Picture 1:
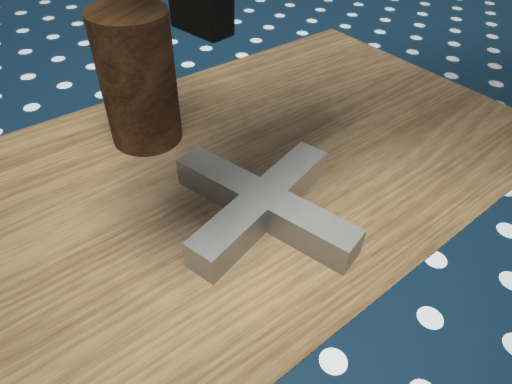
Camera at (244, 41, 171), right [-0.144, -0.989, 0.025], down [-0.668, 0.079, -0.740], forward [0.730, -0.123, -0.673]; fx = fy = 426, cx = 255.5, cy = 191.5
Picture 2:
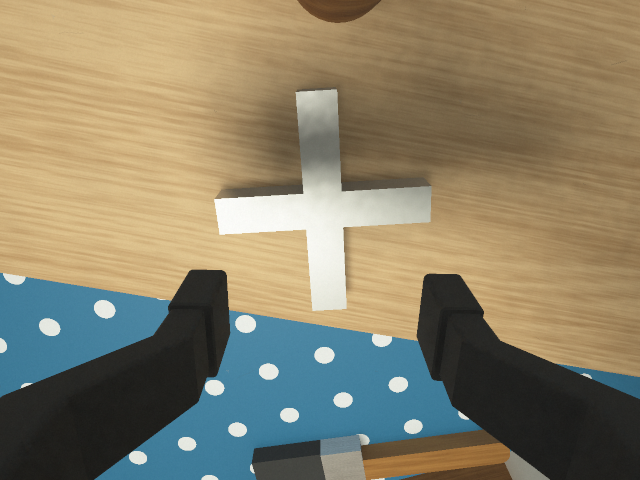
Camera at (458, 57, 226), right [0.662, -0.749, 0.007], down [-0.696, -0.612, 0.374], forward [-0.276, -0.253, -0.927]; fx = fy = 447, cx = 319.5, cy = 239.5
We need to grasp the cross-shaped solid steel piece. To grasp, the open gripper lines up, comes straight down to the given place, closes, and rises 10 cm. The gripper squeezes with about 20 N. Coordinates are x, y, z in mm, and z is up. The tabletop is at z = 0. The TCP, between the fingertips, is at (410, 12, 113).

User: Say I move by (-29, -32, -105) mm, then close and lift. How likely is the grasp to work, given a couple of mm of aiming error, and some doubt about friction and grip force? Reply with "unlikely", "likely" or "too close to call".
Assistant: likely
